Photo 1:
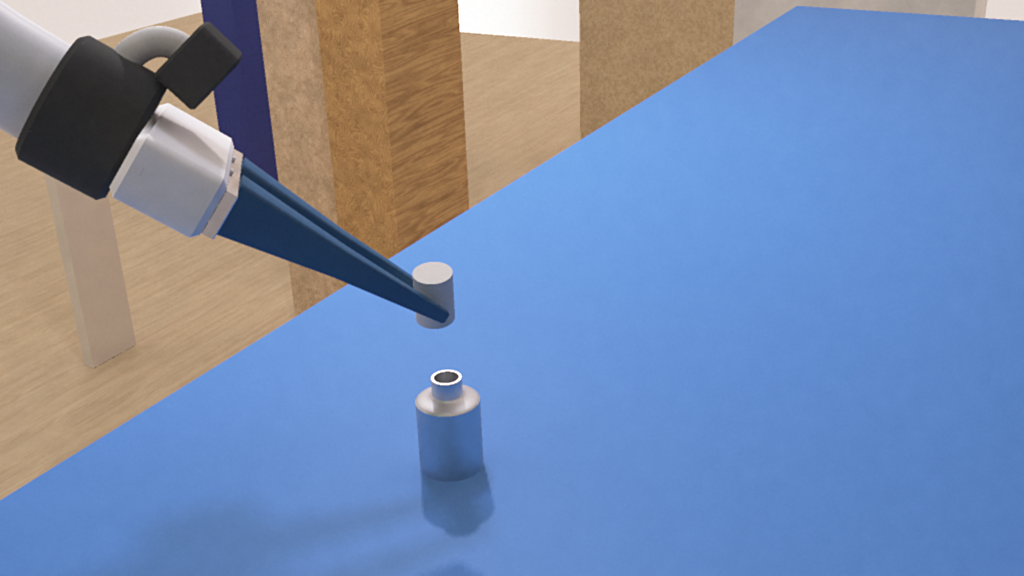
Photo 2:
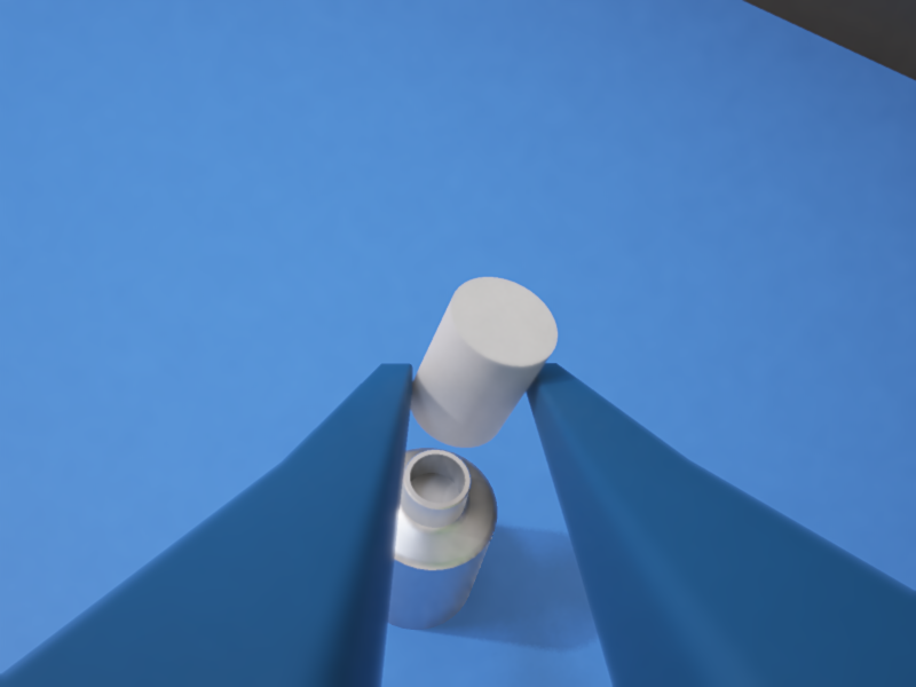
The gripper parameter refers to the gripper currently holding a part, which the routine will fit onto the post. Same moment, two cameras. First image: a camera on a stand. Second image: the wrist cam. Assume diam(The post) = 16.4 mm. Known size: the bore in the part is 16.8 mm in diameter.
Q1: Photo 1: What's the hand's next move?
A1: Tilt the part's back end 9.9° farther from the camera, pivoting on its bottom. Shift the part 3.5 mm right. Then guide it straight on.
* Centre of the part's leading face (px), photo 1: (435, 317)
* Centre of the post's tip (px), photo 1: (446, 377)
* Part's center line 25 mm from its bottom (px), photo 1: (432, 277)
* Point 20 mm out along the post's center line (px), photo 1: (444, 343)
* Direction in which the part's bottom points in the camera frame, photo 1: [0.02, 0.83, 0.56]
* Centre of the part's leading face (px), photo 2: (456, 405)
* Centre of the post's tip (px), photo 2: (437, 477)
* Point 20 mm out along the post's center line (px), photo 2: (448, 431)
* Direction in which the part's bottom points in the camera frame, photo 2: [-0.31, 0.60, 0.73]
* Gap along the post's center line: 34.6 mm
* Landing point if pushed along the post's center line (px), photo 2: (435, 490)
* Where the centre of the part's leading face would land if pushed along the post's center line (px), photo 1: (439, 377)
